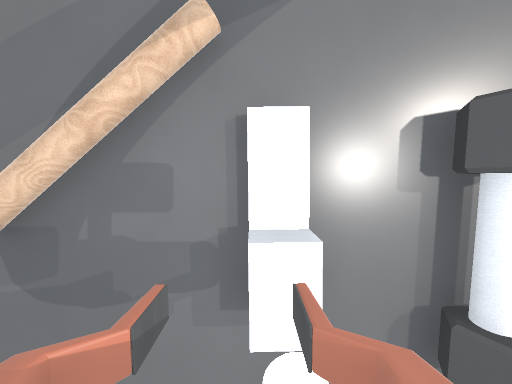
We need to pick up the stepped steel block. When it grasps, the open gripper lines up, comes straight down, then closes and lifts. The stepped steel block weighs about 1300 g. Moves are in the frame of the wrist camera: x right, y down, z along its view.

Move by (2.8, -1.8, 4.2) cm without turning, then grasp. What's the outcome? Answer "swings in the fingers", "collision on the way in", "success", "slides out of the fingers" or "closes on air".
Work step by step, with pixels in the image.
Open fingertips: (238, 240) and (326, 240)
Their height above the table: 2.4 cm
Way in: clear.
The fingers overlap it by 2.2 cm from their tips.
Width at the pads: 4.0 cm
Once gripped, the pads press on it head-on.
Weight: about 1300 g
Center of mass: (279, 241), 0.4 cm horizontally from the middle of where it's gripped
The pads can hold that.
Answer: success
